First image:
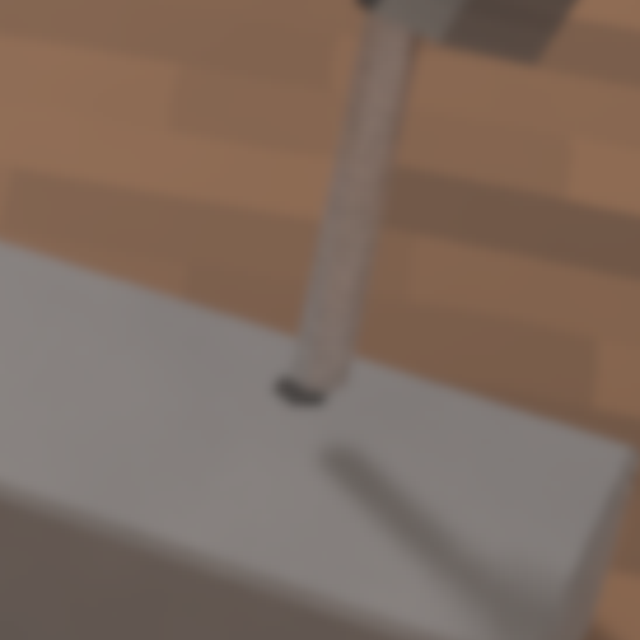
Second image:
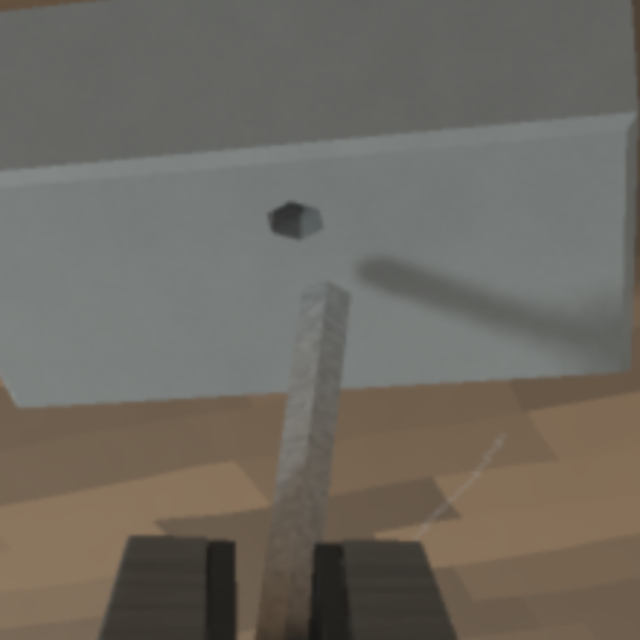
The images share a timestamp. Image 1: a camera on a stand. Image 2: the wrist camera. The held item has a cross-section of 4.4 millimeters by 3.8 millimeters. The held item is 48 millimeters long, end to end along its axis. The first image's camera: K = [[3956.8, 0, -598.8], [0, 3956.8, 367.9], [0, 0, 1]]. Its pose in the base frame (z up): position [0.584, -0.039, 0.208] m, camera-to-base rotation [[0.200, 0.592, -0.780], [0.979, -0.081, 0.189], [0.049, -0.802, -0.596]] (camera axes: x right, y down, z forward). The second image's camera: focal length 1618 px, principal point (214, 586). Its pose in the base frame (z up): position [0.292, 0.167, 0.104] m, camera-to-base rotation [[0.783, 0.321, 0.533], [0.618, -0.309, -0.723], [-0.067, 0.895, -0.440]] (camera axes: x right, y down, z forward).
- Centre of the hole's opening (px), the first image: (300, 391)
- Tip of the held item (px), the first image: (318, 381)
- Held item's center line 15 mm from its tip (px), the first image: (354, 210)
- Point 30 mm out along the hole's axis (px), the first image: (374, 70)
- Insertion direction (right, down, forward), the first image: [-0.05, 0.80, 0.60]
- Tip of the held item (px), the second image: (325, 297)
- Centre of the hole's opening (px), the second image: (295, 221)
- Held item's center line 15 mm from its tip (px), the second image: (306, 450)
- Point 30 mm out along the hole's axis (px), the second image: (275, 566)
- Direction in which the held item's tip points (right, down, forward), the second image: [0.13, -0.84, 0.53]
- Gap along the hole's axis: 4 mm
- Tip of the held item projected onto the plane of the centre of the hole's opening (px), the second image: (327, 252)
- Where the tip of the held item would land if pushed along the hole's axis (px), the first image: (307, 426)
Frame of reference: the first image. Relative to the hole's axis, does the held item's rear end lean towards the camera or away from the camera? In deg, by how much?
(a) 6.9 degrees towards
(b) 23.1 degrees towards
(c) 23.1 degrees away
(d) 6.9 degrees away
d
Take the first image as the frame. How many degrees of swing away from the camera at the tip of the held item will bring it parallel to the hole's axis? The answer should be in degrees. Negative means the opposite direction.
6.9
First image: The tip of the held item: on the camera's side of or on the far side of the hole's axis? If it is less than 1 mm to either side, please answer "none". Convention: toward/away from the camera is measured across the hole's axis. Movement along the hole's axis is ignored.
Camera's side
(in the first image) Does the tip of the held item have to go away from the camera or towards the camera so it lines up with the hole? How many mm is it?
4 mm away
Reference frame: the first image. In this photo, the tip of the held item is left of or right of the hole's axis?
Right
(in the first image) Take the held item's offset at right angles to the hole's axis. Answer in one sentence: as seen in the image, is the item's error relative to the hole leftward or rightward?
Its error is rightward.
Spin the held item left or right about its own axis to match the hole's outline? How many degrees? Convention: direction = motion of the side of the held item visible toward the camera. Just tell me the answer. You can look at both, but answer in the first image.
13.1 degrees right
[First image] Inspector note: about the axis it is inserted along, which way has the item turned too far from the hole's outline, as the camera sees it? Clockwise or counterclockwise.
clockwise
